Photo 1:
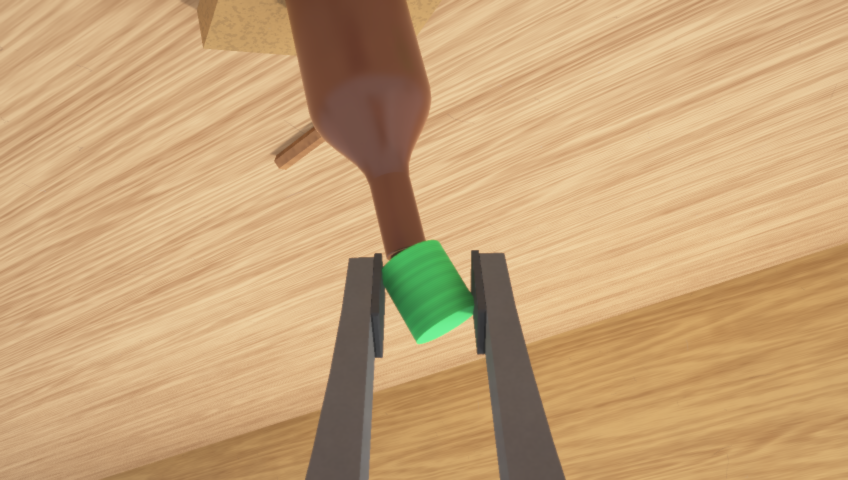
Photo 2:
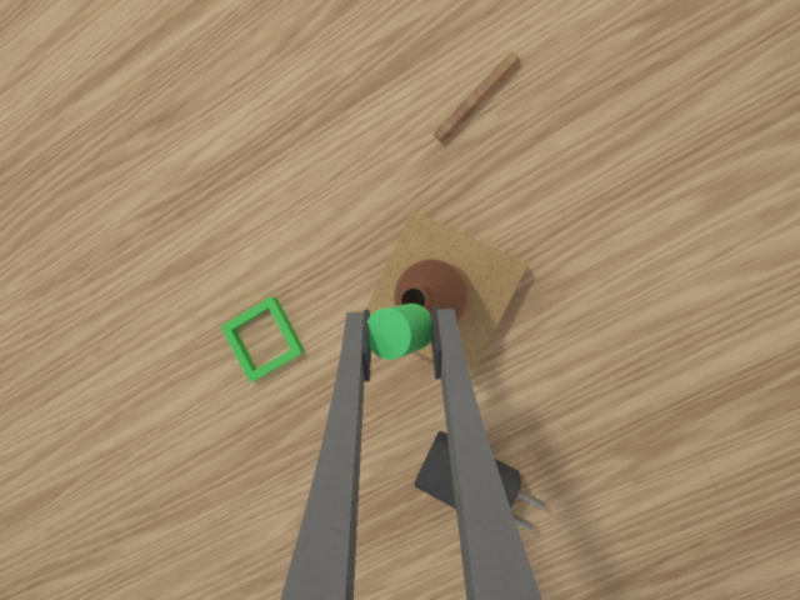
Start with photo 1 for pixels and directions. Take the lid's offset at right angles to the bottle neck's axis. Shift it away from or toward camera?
Away

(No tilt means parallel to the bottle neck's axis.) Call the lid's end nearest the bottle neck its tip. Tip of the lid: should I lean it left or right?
Right.
